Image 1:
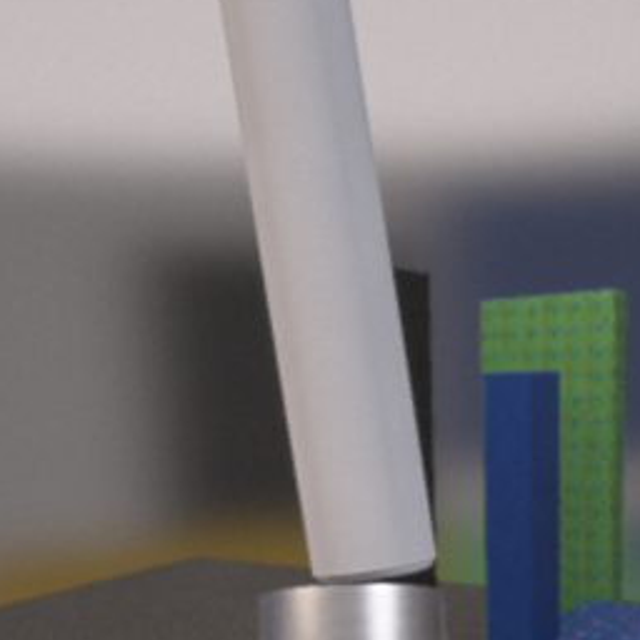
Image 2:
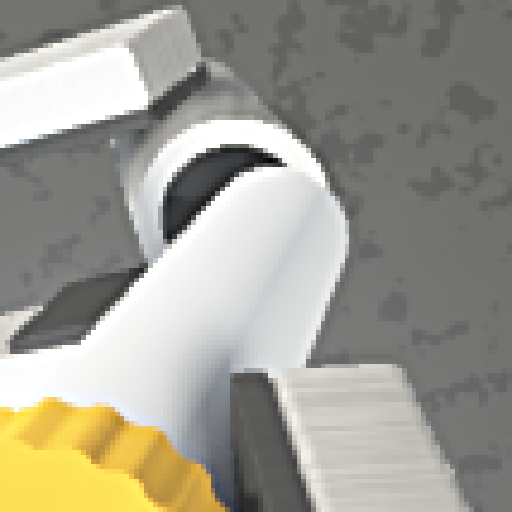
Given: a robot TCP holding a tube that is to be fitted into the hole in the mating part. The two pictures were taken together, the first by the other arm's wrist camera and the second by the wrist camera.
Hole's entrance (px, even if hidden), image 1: (351, 595)
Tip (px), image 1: (375, 572)
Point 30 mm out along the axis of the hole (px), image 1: (345, 340)
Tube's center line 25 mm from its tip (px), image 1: (341, 358)
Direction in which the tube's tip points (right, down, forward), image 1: [0.16, 0.99, 0.06]
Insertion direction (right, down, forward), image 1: [0.03, 0.99, -0.17]
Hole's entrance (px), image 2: (233, 215)
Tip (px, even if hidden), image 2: (278, 234)
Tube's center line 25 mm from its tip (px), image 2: (247, 284)
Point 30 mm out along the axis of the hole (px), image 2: (275, 289)
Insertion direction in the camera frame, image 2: [-0.03, -0.17, 0.99]
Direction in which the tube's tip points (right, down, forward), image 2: [0.23, -0.12, 0.97]
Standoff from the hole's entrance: 2.9 mm
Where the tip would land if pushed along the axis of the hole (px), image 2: (274, 228)
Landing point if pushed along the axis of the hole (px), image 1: (376, 598)

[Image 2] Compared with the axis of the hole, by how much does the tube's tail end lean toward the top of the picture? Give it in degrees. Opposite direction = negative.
2.7

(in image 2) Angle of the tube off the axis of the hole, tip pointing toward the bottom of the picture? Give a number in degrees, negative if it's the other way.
2.7

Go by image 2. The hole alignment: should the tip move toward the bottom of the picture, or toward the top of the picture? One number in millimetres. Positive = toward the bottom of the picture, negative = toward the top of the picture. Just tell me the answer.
-1.4

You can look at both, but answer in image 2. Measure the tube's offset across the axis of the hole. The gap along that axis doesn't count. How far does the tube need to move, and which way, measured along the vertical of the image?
1.4 mm toward the top

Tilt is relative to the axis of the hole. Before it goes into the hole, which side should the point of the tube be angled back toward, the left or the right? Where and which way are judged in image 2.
It should be angled back toward the left.

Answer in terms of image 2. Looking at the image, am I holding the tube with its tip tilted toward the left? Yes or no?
No
